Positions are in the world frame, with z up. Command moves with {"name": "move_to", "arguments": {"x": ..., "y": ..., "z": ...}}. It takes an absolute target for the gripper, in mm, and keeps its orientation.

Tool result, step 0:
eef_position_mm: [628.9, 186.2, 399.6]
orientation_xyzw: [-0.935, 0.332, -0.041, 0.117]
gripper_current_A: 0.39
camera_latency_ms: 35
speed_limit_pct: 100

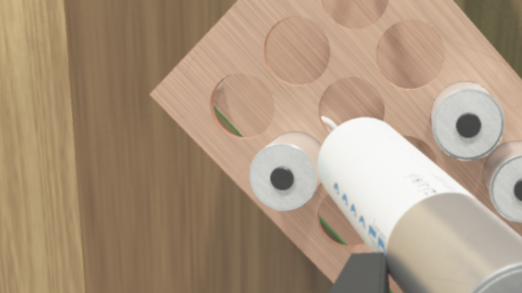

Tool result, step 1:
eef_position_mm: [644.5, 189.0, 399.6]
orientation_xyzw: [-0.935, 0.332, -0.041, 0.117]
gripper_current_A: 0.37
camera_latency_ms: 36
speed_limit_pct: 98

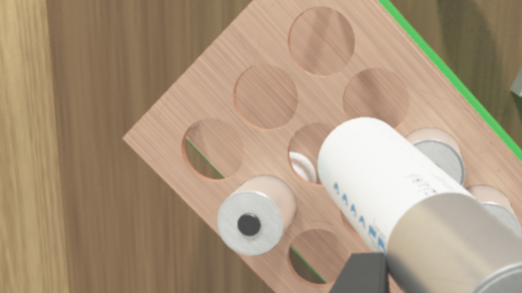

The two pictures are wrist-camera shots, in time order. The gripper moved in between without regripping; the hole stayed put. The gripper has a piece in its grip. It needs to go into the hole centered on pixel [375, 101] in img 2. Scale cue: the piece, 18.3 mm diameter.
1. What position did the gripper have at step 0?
[628.9, 186.2, 399.6]
